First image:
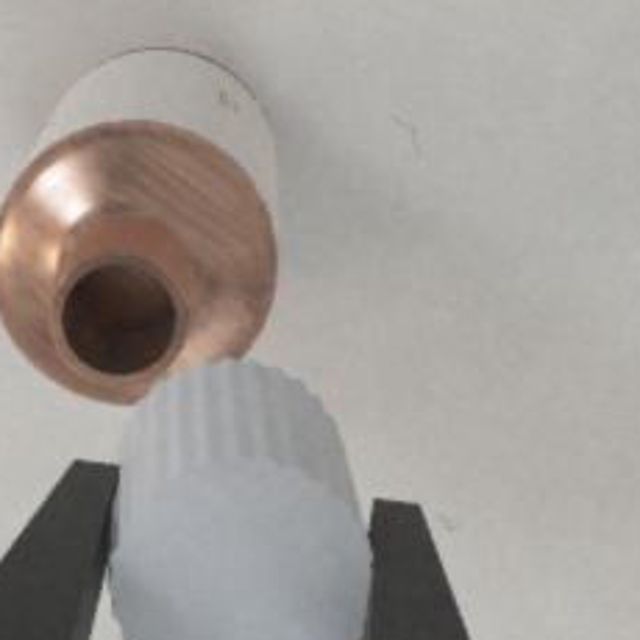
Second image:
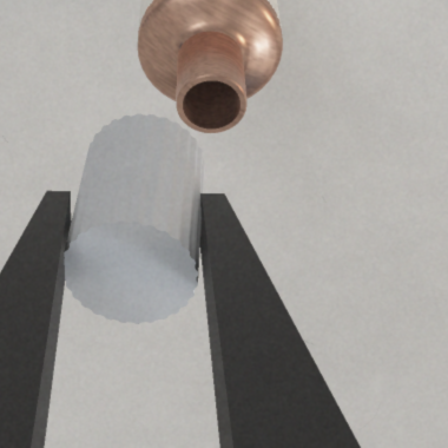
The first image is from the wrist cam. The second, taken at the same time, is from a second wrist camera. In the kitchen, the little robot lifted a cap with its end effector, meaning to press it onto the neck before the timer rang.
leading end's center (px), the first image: (229, 469)
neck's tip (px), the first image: (118, 320)
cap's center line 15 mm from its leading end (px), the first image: (235, 527)
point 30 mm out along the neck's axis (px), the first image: (97, 405)
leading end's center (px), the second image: (145, 163)
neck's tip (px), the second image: (211, 105)
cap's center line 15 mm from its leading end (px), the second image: (137, 218)
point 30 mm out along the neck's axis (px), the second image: (214, 199)
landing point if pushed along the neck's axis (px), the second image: (151, 80)
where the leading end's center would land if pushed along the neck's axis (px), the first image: (234, 384)
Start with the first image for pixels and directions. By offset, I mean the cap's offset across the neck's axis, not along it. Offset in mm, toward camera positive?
-4.9 mm
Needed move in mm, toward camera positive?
4.9 mm
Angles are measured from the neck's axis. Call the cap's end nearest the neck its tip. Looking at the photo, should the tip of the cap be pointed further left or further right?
It should be pointed further right.
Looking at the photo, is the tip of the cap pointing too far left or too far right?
It's pointing too far left.
